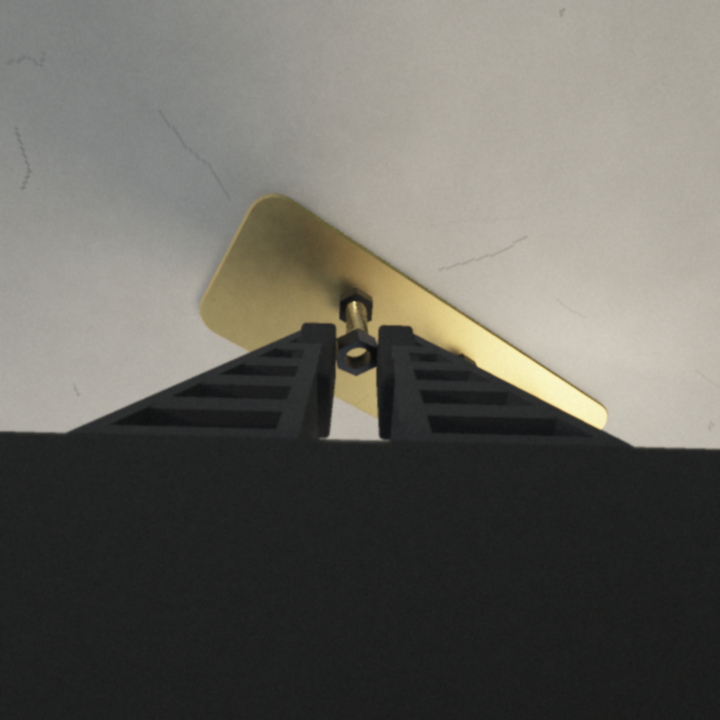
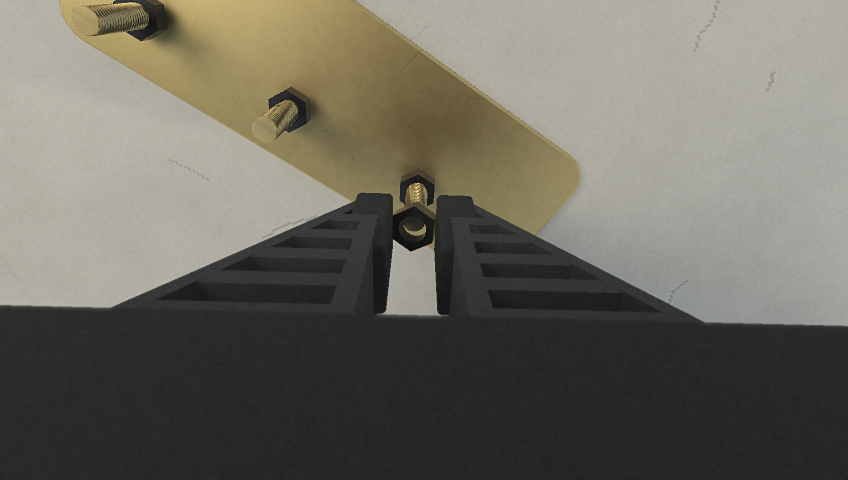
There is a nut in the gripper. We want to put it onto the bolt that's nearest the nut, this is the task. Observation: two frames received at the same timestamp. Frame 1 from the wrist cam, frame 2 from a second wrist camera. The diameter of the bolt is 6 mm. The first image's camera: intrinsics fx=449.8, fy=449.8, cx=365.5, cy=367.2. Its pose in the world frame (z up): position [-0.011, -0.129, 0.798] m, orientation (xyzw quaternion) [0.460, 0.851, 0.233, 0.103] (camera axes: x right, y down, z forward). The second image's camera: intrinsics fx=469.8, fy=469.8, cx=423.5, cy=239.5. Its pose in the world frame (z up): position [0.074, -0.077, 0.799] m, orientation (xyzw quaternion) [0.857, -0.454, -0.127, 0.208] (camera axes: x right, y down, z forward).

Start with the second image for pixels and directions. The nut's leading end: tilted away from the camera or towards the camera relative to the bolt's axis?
Away
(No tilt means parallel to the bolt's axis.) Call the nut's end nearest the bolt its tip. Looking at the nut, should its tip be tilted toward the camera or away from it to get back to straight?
toward
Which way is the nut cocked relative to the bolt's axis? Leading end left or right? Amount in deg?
8 degrees right
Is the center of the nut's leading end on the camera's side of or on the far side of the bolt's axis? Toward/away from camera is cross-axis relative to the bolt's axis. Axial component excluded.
Camera's side
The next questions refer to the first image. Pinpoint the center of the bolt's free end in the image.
x=357, y=338
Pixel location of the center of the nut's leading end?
x=355, y=346
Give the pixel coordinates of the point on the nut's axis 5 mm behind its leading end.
x=357, y=358
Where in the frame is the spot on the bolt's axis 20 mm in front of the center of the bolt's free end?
x=359, y=379
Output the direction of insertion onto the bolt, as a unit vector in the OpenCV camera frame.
[-0.04, -0.49, 0.87]
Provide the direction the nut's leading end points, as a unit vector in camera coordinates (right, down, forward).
[-0.15, -0.62, 0.77]
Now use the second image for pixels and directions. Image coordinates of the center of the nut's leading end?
x=416, y=223
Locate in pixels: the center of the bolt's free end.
x=413, y=221
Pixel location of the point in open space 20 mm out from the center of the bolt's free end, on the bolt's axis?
x=409, y=263
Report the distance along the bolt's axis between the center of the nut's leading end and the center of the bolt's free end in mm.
3 mm
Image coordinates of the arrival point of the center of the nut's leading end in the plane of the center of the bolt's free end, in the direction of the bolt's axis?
x=416, y=218
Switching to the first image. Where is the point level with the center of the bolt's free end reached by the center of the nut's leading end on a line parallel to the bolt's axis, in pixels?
x=354, y=341
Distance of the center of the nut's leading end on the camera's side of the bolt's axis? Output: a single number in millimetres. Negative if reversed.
-1
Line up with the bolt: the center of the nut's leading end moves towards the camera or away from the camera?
Towards
